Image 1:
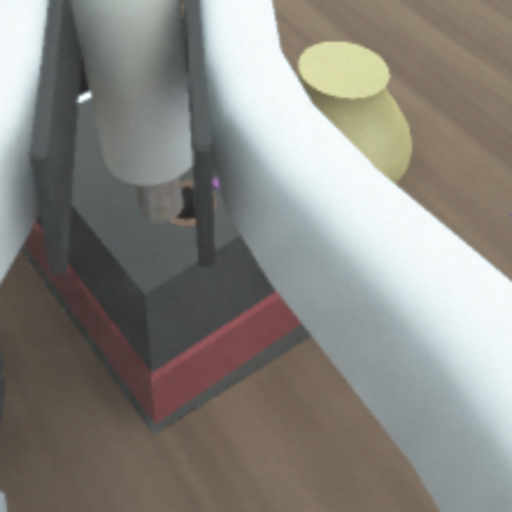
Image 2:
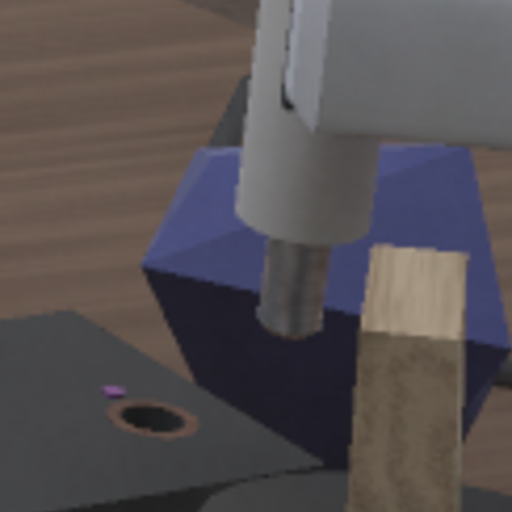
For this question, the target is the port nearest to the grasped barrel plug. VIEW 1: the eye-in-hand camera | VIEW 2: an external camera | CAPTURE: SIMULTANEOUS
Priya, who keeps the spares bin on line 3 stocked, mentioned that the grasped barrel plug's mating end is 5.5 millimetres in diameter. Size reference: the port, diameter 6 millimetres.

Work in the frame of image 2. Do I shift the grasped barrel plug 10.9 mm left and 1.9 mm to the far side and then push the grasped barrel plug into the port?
Not yet. Swing the grasped barrel plug's rear end 4° to the far side, pivoting on its tip. Then make that move, and push it straight in.

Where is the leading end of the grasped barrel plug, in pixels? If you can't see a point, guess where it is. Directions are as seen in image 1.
(161, 209)

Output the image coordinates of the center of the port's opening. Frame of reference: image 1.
(187, 203)

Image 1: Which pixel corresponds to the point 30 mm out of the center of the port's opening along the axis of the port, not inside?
(179, 39)

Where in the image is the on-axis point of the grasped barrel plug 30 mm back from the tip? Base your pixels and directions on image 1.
(130, 25)

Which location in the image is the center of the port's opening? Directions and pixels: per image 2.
(152, 419)

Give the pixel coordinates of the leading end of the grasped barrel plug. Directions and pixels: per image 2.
(288, 329)

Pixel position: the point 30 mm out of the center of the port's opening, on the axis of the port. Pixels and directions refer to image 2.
(186, 107)

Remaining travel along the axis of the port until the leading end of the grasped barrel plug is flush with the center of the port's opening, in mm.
11.3 mm

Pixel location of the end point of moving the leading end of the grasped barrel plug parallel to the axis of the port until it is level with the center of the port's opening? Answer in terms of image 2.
(275, 446)

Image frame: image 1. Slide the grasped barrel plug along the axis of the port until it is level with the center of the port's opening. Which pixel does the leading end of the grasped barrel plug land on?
(165, 266)
